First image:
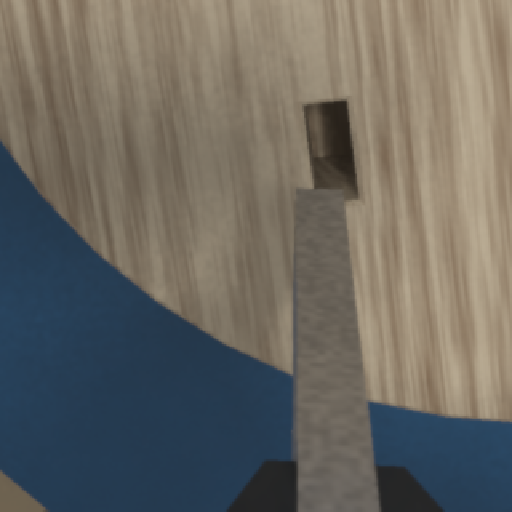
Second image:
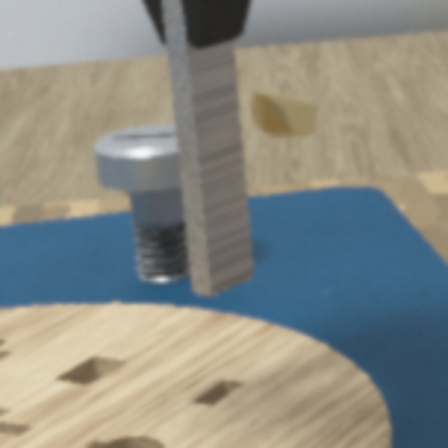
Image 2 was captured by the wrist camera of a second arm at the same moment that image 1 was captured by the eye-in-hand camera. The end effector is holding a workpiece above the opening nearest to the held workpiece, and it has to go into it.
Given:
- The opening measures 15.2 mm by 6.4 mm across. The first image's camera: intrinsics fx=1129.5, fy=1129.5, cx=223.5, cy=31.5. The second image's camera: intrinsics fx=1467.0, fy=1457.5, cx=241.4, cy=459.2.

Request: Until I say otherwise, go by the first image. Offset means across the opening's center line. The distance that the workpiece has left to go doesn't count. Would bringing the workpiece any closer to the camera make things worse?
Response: No

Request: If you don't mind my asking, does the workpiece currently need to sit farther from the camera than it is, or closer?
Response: closer

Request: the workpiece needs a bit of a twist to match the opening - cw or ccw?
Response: ccw

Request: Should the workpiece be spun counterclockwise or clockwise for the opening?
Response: Counterclockwise

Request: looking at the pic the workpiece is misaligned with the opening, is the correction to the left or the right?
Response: to the right

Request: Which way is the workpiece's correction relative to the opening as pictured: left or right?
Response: Right
